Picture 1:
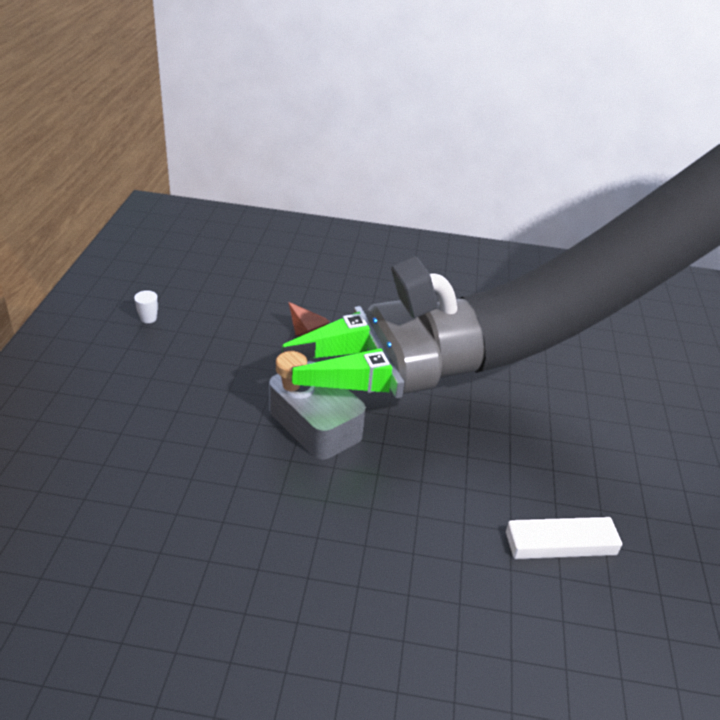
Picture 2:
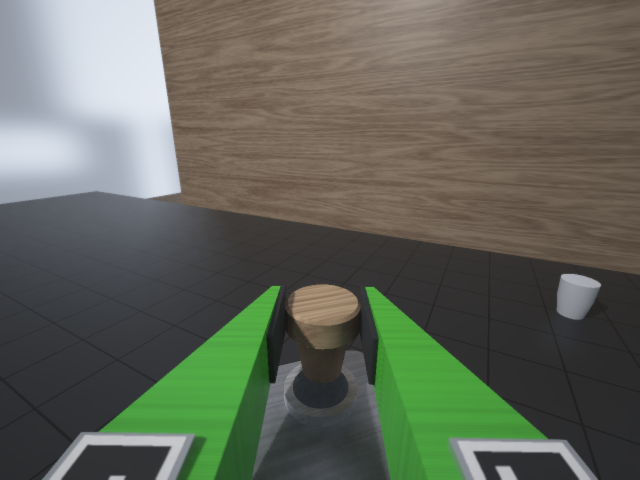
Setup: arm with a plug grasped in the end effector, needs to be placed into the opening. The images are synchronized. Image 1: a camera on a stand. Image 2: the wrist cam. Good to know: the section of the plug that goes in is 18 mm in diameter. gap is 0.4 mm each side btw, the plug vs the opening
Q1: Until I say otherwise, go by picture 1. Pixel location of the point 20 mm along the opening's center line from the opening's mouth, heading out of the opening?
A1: [300, 366]

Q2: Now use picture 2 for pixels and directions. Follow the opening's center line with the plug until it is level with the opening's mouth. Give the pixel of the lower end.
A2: [321, 368]

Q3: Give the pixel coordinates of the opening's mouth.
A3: [320, 385]

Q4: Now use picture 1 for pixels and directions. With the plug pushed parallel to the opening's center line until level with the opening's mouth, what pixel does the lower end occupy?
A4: [291, 386]

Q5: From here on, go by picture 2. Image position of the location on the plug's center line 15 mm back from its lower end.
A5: [322, 333]

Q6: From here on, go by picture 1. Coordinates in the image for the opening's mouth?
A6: [299, 384]

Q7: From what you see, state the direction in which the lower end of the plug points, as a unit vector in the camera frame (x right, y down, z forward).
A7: [-0.07, 0.78, 0.63]

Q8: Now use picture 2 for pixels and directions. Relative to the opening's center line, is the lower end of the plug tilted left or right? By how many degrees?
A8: 0 degrees

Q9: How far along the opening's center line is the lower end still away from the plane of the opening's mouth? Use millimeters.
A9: 0 mm

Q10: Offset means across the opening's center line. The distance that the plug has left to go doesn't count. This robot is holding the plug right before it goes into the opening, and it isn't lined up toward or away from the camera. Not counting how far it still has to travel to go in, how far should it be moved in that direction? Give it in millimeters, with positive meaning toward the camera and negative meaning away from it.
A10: +8 mm

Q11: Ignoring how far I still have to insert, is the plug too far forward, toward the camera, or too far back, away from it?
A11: It's too far back.

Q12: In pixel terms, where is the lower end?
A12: [321, 368]

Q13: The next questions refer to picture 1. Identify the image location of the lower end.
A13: [291, 385]

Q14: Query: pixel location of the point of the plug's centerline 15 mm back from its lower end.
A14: [291, 372]

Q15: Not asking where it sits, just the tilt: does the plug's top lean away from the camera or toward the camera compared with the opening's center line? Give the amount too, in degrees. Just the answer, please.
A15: 0 degrees

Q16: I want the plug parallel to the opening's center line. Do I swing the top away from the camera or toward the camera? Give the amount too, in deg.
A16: 0 degrees

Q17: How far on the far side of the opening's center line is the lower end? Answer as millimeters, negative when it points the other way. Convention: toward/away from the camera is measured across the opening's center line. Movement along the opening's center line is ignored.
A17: -2

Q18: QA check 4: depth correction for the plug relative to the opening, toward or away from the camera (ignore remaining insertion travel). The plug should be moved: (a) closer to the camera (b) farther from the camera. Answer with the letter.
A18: b
